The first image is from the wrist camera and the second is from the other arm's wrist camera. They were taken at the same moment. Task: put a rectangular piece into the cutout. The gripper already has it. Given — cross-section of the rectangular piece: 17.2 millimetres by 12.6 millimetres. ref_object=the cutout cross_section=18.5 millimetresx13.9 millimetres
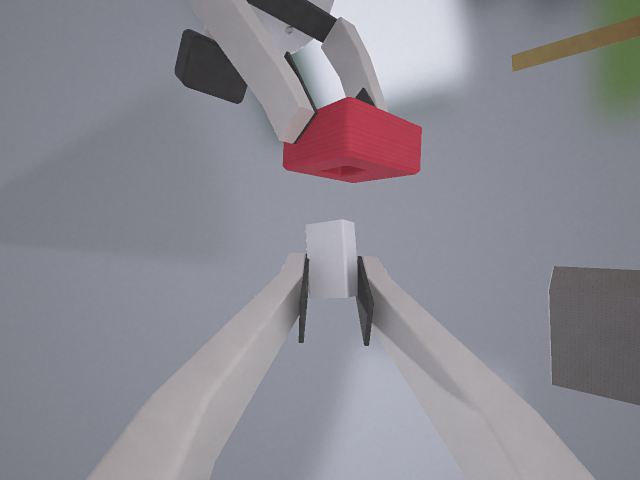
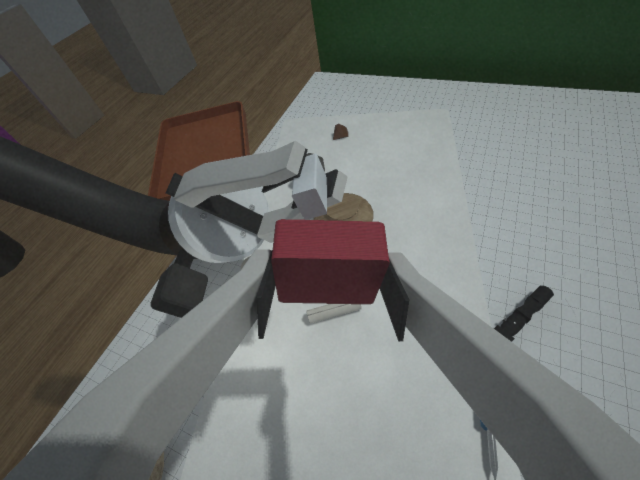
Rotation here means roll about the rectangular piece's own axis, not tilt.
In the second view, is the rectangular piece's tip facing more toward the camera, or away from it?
Toward
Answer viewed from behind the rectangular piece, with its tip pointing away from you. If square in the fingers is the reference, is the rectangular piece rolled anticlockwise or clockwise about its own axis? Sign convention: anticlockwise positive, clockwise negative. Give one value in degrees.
29
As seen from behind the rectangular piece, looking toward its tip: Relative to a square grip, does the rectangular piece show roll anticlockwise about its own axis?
Yes
